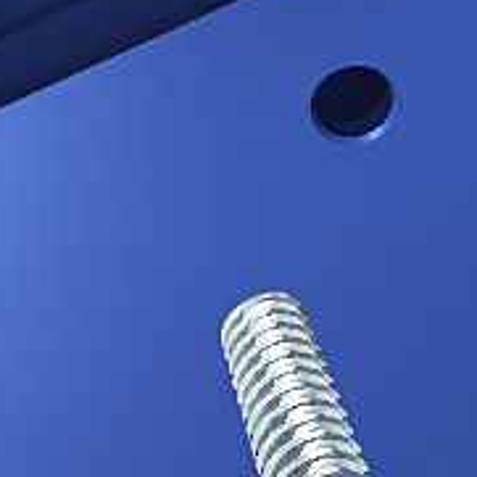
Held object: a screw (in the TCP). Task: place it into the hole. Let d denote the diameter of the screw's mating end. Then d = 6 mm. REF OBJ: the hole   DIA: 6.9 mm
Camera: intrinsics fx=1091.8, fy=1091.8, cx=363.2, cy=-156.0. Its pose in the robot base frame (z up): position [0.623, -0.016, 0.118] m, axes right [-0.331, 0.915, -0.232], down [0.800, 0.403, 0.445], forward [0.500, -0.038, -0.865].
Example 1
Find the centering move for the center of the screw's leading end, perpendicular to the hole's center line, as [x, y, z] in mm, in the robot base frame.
[-4.9, 7.5, -3.9]
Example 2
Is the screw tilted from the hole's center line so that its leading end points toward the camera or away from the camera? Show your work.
Leading end at (262, 323)
10 mm back along its center line: (305, 448)
If it were straight, that would be at (274, 446)
The difference has a component of 12.4 px away from the camera
At about 13.18 px/mm, that's 12.4 / 13.18 = 0.9 mm
Its back end leans asin(0.9 / 10) = 5° that way, so its leading end points toward the camera
Answer: Toward
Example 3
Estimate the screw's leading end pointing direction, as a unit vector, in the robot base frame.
[0.26, -0.48, -0.84]
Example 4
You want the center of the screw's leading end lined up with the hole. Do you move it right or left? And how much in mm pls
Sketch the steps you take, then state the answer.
Leading end at (262, 323), hole at (354, 105)
Gap along the axis ≈ 22.4 mm
Pushed straight in, it lands at (245, 138)
Its miss has a component of 113.1 px left
Scale that way ≈ 11.61 px/mm
Offset = 113.1 / 11.61 = 9.7 mm
Answer: 9.7 mm right
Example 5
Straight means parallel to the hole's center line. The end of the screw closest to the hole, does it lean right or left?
It leans left.
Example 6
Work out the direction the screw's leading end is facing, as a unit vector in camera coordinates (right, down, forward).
[-0.33, -0.35, 0.87]
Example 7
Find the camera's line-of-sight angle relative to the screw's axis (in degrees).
47
